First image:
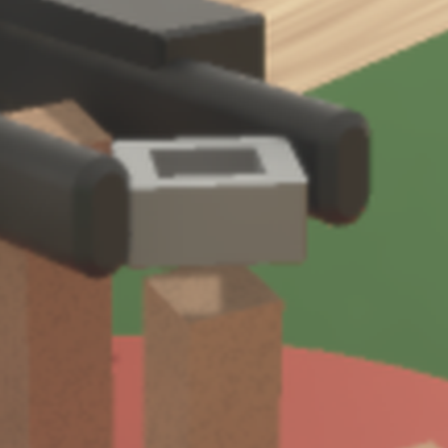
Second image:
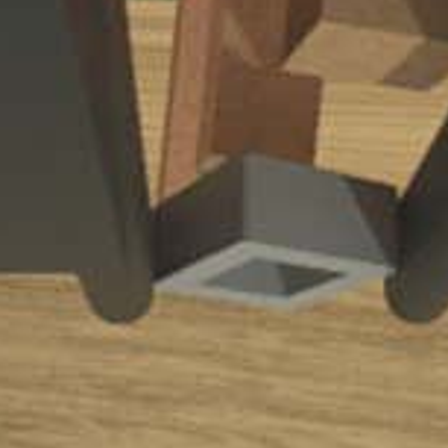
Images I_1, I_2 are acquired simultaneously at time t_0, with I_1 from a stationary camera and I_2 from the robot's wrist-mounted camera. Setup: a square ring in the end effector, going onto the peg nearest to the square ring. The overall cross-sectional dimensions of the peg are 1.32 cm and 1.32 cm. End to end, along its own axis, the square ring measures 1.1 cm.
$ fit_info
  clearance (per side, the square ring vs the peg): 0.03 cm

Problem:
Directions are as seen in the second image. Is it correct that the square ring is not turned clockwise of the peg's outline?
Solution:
No
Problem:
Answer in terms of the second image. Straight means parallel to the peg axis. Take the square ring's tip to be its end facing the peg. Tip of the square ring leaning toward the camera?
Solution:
No
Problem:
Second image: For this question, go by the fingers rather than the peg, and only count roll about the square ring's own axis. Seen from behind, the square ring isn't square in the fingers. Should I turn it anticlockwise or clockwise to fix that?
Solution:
anticlockwise
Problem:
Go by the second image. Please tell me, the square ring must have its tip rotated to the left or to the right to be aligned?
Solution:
To the right.
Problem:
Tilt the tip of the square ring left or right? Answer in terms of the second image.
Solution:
Right
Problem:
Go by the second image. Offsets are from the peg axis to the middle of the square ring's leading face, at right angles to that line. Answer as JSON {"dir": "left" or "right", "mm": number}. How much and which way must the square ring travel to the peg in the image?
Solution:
{"dir": "left", "mm": 3}
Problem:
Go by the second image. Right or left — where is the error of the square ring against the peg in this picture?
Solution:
Right
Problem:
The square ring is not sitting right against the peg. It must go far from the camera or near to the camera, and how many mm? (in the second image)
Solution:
Far from the camera, by 5 mm.
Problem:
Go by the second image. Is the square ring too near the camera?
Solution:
Yes
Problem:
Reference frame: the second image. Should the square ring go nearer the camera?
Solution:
No
